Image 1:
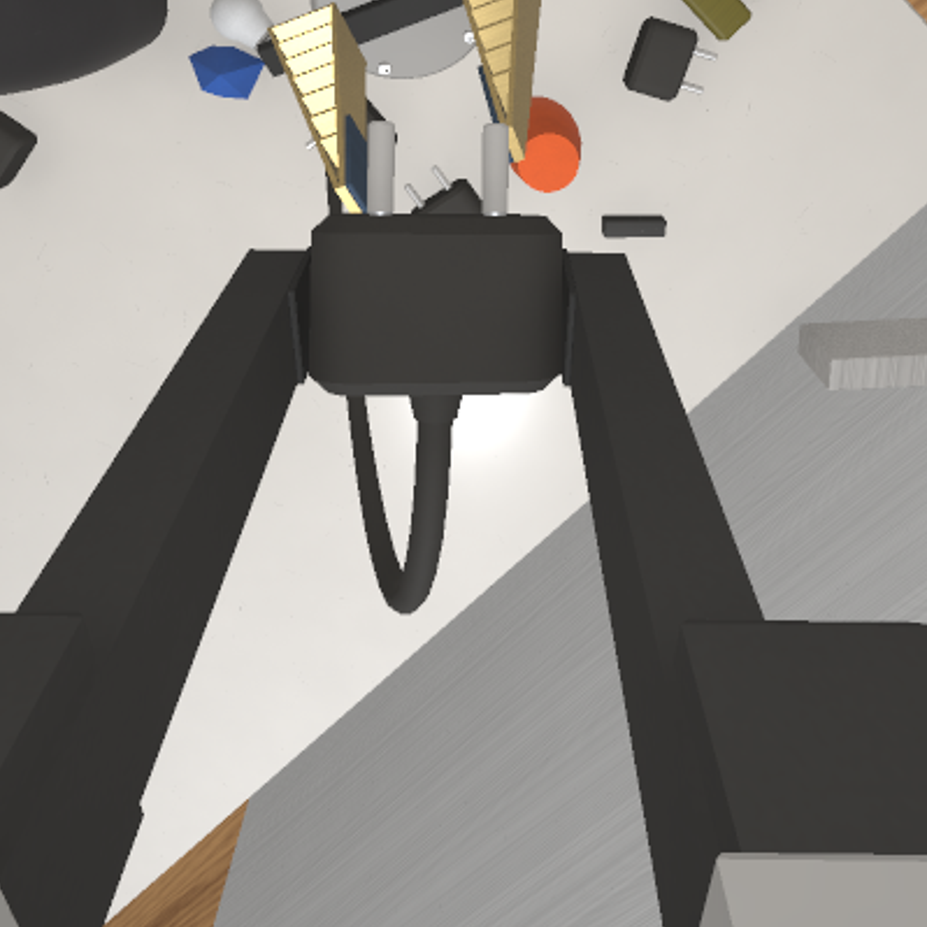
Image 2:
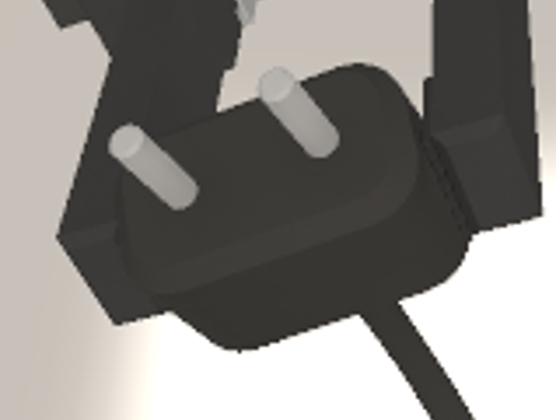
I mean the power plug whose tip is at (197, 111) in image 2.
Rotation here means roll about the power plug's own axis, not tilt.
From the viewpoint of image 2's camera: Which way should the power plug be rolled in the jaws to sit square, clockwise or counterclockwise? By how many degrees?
clockwise, 5.1 degrees
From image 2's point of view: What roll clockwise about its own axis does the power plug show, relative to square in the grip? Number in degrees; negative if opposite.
-5.1
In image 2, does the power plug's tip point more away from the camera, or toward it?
toward
